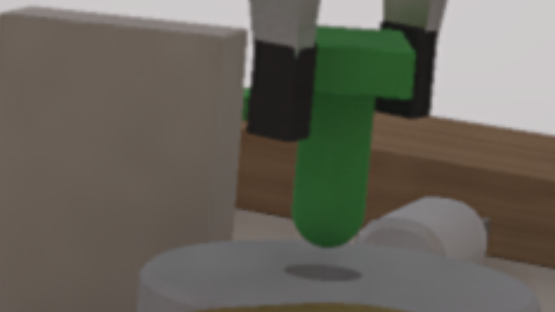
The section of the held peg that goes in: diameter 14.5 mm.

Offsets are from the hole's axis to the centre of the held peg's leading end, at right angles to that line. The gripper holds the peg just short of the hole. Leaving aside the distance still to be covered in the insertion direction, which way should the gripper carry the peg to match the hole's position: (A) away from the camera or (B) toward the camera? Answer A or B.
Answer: B
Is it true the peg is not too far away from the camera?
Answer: No
